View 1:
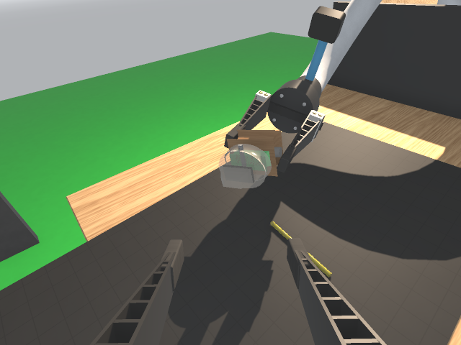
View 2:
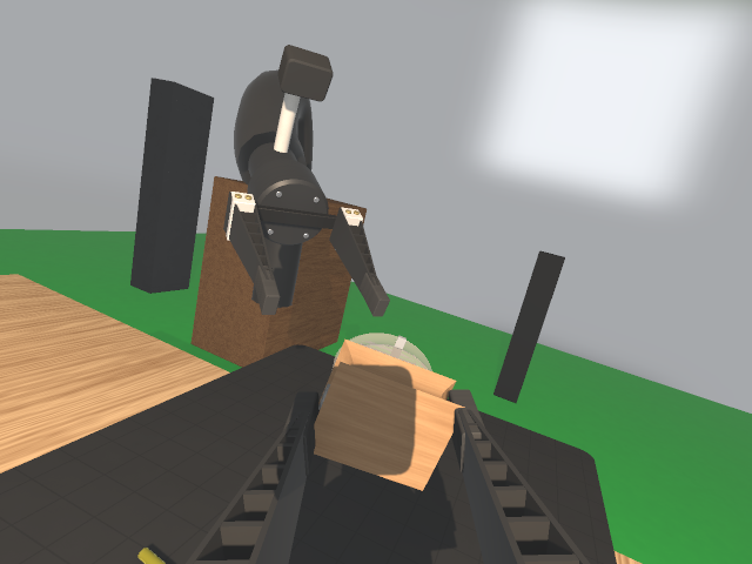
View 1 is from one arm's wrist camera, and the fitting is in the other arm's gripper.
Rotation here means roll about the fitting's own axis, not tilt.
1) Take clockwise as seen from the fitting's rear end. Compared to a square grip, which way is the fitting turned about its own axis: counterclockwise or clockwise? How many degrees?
clockwise, 22.9°
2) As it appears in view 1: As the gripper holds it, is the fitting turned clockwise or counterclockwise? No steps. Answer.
counterclockwise
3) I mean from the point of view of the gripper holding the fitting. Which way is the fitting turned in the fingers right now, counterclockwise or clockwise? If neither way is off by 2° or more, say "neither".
clockwise
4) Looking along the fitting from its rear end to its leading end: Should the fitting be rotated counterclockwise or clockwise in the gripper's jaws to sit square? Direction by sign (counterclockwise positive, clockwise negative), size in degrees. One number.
+22.9
